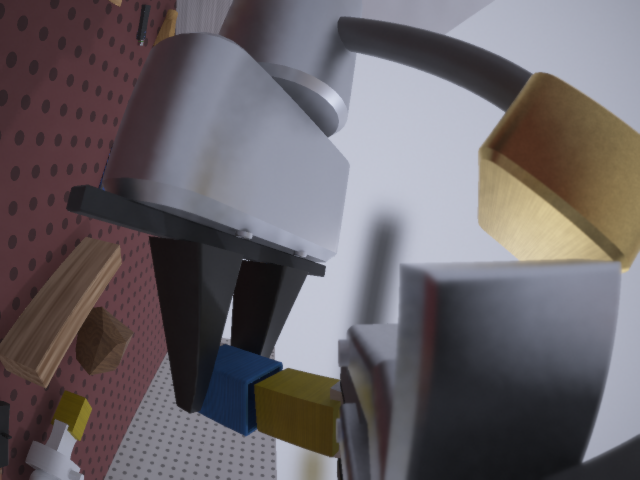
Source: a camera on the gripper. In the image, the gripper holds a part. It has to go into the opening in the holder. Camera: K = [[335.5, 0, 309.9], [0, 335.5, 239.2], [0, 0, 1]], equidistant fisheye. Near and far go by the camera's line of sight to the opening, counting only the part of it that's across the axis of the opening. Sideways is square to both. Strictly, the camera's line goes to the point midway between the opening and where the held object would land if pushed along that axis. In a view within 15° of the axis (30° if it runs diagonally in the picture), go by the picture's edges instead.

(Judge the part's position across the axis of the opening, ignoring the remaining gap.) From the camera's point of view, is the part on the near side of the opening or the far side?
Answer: The far side.
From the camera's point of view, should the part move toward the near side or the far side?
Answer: Toward the near side.
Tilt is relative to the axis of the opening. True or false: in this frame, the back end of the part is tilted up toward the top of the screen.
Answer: True
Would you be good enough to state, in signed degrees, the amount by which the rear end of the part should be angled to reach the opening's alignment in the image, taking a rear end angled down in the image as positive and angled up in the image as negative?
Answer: +2°
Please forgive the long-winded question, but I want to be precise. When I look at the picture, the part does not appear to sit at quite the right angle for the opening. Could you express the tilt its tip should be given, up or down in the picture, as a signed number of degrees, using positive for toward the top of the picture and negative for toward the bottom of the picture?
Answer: +2°
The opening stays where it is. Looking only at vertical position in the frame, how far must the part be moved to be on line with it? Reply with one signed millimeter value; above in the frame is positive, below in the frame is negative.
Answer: -1.0 mm
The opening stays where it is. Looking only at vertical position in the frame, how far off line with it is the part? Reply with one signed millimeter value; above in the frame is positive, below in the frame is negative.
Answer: +1.0 mm
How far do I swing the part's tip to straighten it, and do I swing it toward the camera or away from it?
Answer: 6°, toward the camera
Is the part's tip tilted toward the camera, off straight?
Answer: No.
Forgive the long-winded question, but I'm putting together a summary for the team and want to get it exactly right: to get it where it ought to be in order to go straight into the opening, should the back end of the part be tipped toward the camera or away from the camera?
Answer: Away
